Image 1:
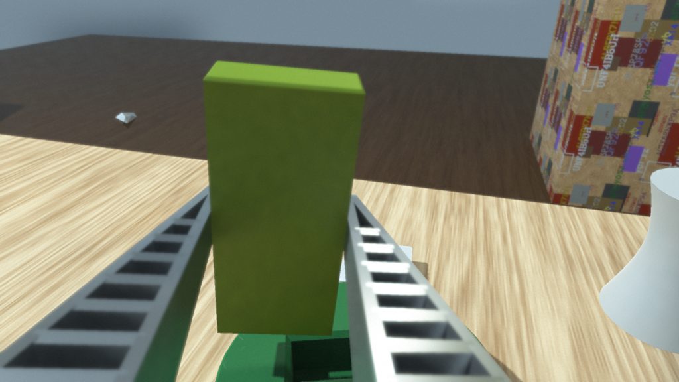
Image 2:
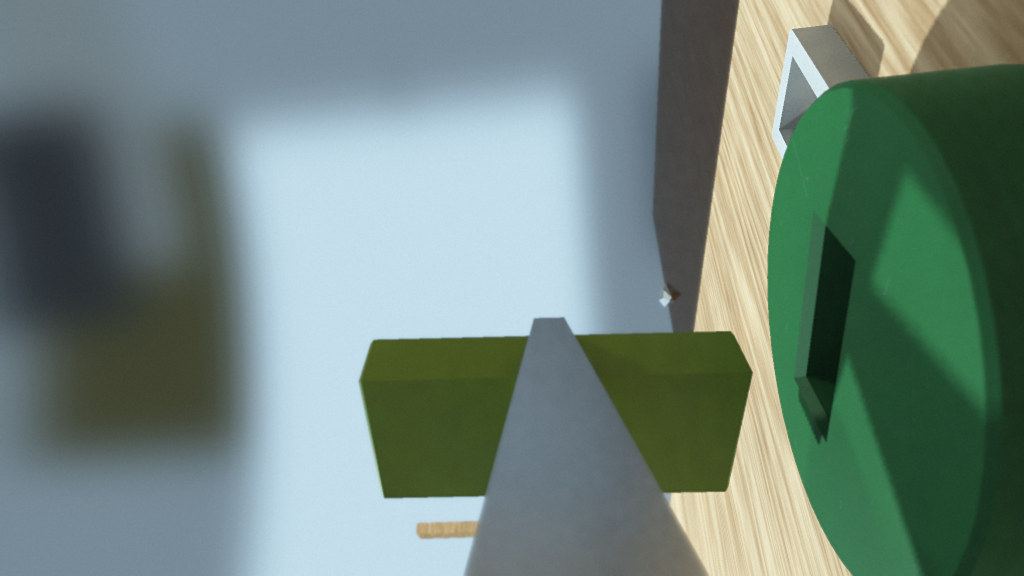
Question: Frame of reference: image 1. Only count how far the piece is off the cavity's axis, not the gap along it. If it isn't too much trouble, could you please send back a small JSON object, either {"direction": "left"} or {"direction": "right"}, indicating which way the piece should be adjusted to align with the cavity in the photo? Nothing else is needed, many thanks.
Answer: {"direction": "right"}
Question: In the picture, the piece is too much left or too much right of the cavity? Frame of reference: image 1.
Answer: Too much left
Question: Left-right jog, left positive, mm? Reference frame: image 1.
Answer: -24.2 mm
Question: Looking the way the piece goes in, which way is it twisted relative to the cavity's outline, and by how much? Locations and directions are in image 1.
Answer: Clockwise, 2°
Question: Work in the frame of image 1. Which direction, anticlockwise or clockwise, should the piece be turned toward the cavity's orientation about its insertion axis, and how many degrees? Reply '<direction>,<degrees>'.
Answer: anticlockwise,2
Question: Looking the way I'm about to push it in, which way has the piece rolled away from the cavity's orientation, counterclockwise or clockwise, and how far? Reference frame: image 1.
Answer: Clockwise, 2°.
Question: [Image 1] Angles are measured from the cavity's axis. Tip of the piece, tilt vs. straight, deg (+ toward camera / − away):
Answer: -4°
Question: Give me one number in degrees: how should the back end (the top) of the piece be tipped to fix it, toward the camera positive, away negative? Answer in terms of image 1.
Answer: -4°
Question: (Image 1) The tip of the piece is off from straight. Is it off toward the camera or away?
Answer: away
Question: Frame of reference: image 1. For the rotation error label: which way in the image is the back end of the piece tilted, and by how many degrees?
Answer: Right, 5°
